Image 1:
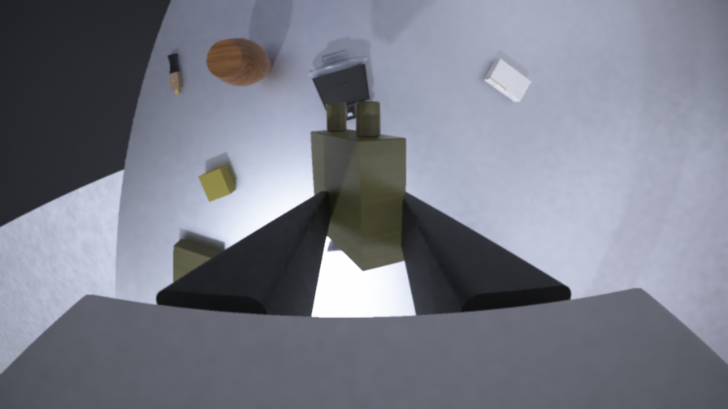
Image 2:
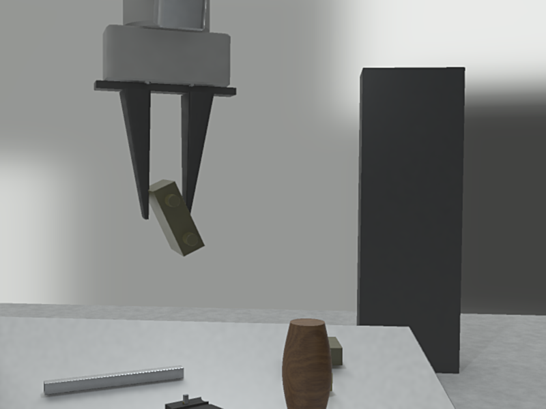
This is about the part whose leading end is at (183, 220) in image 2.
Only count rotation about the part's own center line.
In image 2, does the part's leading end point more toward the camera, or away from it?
toward
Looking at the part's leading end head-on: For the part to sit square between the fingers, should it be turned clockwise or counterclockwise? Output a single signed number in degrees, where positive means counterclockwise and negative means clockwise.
-25
